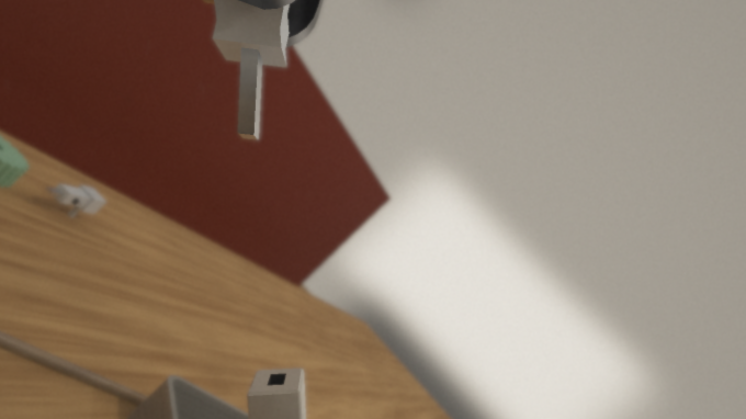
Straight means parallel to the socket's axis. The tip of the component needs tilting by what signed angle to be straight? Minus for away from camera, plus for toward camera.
-3°

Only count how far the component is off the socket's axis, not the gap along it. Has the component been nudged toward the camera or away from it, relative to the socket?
Toward it

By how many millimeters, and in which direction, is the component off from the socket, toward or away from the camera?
2.9 mm toward the camera

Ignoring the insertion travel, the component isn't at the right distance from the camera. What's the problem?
It's too close to the camera.

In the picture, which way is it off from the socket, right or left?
left

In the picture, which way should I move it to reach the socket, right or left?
right

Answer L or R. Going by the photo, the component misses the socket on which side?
L

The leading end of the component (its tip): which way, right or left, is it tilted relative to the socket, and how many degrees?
Left, 6°

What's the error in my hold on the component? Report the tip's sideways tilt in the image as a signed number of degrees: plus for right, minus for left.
-6°

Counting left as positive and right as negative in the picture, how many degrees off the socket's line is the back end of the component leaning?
-6°
